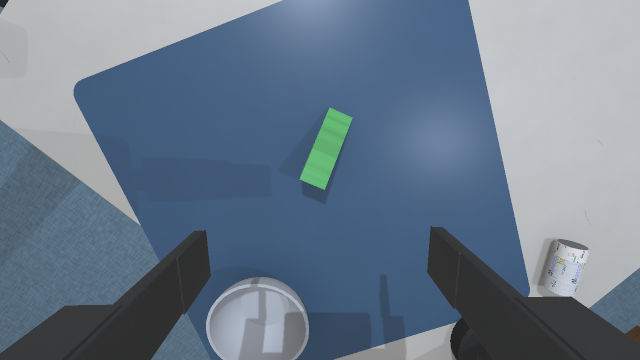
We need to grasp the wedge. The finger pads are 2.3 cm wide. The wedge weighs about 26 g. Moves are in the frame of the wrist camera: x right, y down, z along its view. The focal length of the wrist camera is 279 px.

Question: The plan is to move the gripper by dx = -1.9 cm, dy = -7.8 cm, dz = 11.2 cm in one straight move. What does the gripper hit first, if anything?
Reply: Nothing

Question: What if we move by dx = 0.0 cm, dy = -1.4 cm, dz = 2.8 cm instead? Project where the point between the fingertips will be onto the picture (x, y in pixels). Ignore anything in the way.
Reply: [319, 213]

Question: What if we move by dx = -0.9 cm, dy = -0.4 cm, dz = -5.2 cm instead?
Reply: [287, 284]

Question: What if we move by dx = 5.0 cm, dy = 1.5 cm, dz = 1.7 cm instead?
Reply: [413, 271]

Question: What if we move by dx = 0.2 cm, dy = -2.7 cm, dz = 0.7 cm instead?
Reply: [323, 193]
